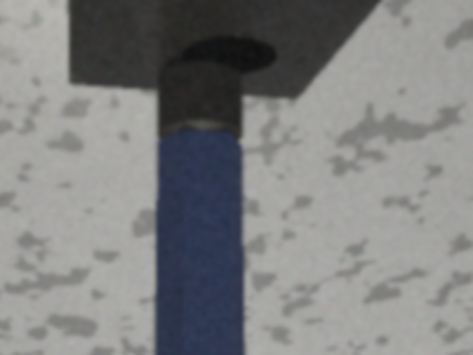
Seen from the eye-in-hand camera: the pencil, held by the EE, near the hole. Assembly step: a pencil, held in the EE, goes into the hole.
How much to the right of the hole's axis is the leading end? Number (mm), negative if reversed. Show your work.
Leading end at (200, 72), hole at (229, 57)
Gap along the axis ≈ 0.2 mm
Pushed straight in, it lands at (200, 71)
Its miss has a component of 28.9 px to the left
Scale that way ≈ 8.09 px/mm
Offset = 28.9 / 8.09 = 3.6 mm
Final answer: -3.6
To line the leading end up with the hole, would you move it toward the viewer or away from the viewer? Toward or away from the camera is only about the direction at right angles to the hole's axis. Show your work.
Leading end at (200, 72), hole at (229, 57)
Gap along the axis ≈ 0.2 mm
Pushed straight in, it lands at (200, 71)
Its miss has a component of 14.2 px away from the viewer
Scale that way ≈ 3.3 px/mm
Offset = 14.2 / 3.3 = 4.3 mm
Final answer: Toward
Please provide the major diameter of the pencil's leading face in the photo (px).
70 px
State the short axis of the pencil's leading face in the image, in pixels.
28 px
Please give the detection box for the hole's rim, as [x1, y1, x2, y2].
[181, 35, 276, 76]
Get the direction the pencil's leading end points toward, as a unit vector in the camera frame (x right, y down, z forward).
[0.00, -0.98, 0.20]
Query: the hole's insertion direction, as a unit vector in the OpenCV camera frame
[0.00, -0.98, 0.20]
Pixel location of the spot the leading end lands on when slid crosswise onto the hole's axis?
(229, 58)
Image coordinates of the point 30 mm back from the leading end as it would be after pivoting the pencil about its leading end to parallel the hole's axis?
(200, 310)
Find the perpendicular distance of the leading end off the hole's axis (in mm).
5.6 mm
